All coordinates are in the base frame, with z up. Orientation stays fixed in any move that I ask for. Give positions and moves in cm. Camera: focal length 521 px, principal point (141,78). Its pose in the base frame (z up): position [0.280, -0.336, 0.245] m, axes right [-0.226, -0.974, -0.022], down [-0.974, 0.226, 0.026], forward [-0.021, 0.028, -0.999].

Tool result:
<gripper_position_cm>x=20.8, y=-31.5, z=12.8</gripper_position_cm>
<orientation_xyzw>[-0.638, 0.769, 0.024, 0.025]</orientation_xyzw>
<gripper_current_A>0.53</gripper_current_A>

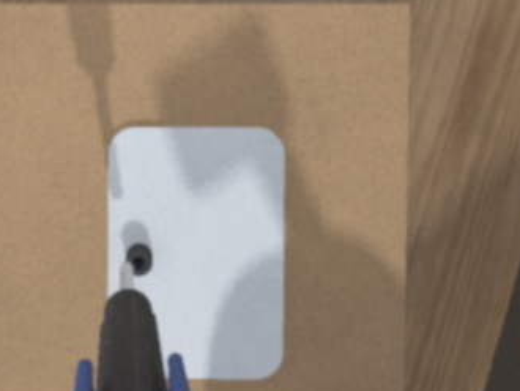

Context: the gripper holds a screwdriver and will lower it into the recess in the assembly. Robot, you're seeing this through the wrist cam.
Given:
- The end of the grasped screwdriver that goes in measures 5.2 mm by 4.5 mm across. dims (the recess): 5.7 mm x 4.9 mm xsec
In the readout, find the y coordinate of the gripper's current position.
-31.5 cm

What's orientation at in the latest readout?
[-0.638, 0.769, 0.024, 0.025]

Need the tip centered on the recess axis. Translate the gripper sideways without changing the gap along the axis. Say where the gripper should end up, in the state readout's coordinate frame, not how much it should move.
x=20.5, y=-31.9, z=12.8
